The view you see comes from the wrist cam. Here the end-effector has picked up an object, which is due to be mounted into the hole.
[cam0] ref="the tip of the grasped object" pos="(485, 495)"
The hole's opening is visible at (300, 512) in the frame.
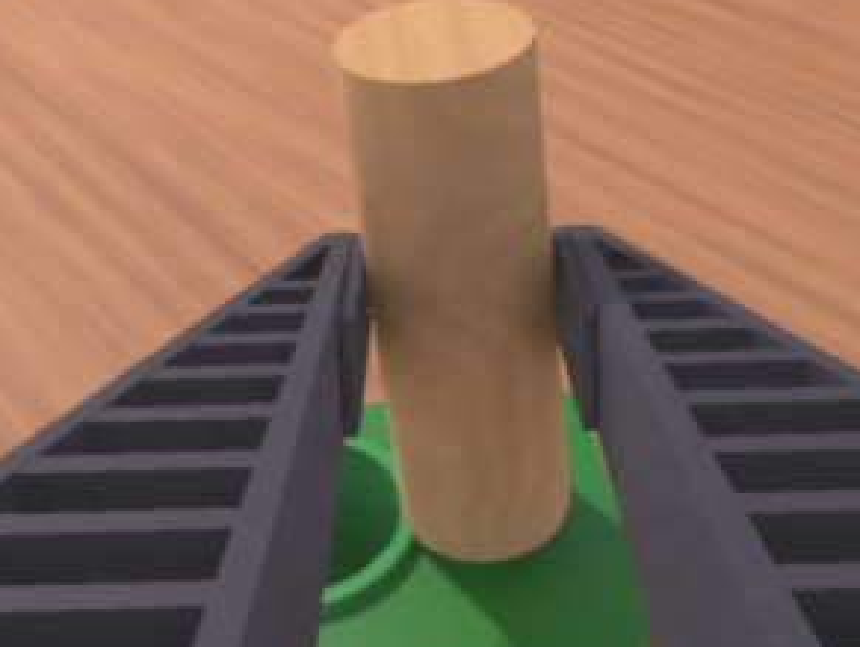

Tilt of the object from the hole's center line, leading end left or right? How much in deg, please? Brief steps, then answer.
Leading end at (485, 495)
50 mm back along its center line: (453, 220)
If it were straight, that would be at (469, 218)
The difference has a component of 15.7 px left
At about 7.31 px/mm, that's 15.7 / 7.31 = 2.1 mm
Its rear end leans asin(2.1 / 50) = 2° that way, so its leading end points right
Answer: right, 2 degrees
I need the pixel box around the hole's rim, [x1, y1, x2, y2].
[198, 441, 402, 594]
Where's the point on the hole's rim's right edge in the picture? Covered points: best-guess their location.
(401, 500)
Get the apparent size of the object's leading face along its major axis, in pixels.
168 px
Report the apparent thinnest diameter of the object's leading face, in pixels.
124 px
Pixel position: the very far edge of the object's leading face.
(474, 438)
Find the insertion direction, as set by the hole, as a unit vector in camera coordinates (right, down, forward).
[0.07, 0.90, 0.42]
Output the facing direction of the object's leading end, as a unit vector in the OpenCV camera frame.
[0.11, 0.90, 0.43]
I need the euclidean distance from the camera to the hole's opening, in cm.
20.4 cm
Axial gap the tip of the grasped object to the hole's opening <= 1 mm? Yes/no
yes
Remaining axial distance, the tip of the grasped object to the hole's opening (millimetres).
0.7 mm
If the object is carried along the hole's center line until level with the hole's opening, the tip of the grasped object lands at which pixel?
(485, 499)
